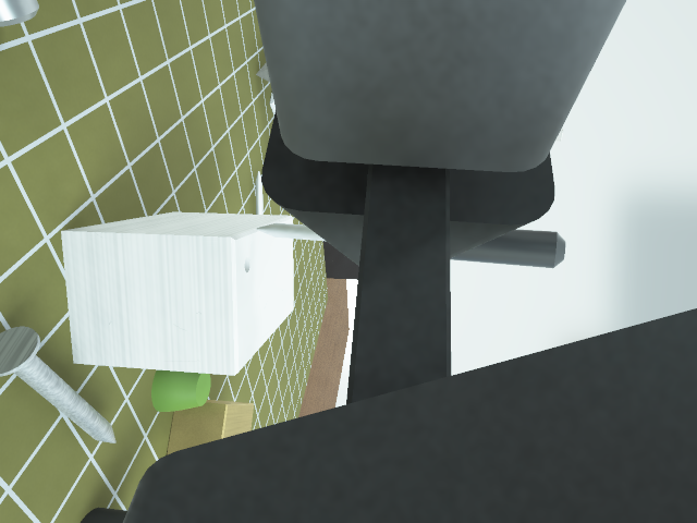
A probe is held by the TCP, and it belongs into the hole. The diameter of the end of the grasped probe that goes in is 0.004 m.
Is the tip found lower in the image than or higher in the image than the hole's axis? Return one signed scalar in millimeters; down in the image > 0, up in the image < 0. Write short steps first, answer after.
Tip at [257, 228], hole at [247, 264]
Gap along the axis ≈ 1.2 mm
Pushed straight in, it lands at [252, 228]
Its miss has a component of 36.2 px up in the image
Scale that way ≈ 3.58 px/mm
Offset = 36.2 / 3.58 = 10.1 mm
=> -10.1
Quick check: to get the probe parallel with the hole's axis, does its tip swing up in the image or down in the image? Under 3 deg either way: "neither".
neither
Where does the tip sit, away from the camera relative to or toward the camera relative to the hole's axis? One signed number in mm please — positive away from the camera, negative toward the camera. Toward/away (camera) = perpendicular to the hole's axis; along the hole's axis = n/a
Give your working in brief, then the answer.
Tip at [257, 228], hole at [247, 264]
Gap along the axis ≈ 1.2 mm
Pushed straight in, it lands at [252, 228]
Its miss has a component of 4.2 px away from the camera
Scale that way ≈ 1.19 px/mm
Offset = 4.2 / 1.19 = 3.5 mm
=> 3.5
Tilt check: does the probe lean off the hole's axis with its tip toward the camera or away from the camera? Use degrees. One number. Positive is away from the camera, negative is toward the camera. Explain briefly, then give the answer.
If it were straight, the probe would be seen about 72° from end-on
It's seen about 59° from end-on
Its rear end leans 72 - 59 = 13° toward the camera, so its tip points away from the camera
=> 13
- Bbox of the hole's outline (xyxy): [244, 256, 250, 272]
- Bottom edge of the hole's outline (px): [247, 272]
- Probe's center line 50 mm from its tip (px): [433, 241]
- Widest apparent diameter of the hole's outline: 16 px
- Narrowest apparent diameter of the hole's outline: 5 px
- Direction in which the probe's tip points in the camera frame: [-0.94, -0.09, 0.34]
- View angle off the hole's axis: 71 deg
